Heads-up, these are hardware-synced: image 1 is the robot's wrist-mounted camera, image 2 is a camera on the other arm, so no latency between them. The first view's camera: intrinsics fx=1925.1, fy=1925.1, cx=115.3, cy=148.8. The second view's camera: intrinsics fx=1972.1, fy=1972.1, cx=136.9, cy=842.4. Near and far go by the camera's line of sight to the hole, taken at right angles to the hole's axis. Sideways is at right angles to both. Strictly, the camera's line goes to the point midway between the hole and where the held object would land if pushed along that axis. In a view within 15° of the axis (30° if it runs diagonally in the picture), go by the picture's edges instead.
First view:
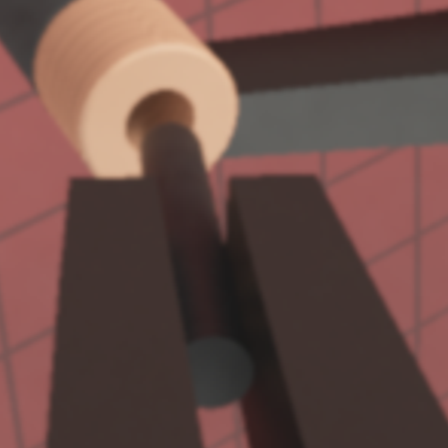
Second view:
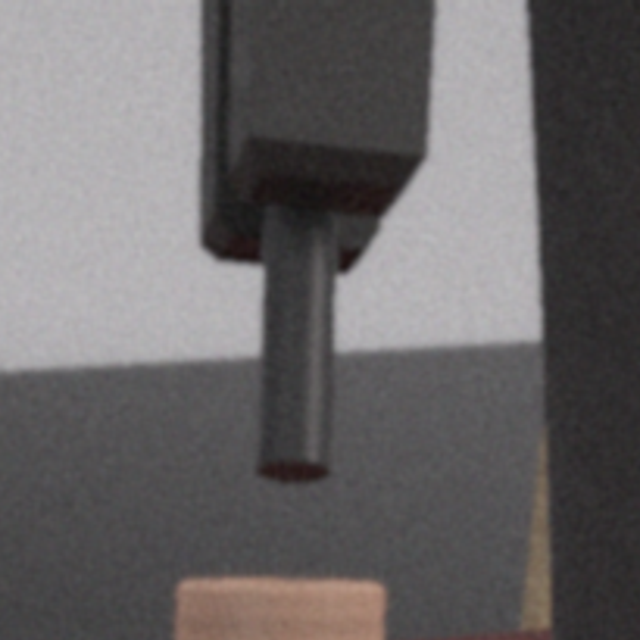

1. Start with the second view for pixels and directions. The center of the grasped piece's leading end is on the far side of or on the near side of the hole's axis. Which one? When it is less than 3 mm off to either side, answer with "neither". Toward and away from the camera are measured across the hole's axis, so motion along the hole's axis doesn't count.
neither

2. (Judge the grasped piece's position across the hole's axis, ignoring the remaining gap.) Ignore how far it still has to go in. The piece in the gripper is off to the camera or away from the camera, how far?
Away from the camera, 2.3 mm.
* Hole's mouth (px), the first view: [160, 122]
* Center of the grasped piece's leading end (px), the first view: [170, 152]

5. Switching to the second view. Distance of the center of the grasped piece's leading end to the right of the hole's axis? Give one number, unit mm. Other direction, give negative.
0.8
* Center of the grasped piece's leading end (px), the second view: [293, 472]
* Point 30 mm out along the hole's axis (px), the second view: [289, 143]

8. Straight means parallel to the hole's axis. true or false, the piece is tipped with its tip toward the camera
true

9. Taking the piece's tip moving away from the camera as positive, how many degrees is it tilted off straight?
-17°
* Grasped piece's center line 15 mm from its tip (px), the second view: [299, 273]
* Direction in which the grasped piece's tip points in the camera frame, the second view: [-0.04, 0.99, -0.13]
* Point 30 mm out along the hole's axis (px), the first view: [301, 294]
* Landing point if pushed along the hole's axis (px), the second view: [291, 582]
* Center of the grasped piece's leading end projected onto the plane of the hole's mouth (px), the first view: [138, 112]
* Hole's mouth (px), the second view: [280, 582]
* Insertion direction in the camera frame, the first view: [-0.33, -0.44, 0.84]
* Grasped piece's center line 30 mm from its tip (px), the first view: [202, 321]

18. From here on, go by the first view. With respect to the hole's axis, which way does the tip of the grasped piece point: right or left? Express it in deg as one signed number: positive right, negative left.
11
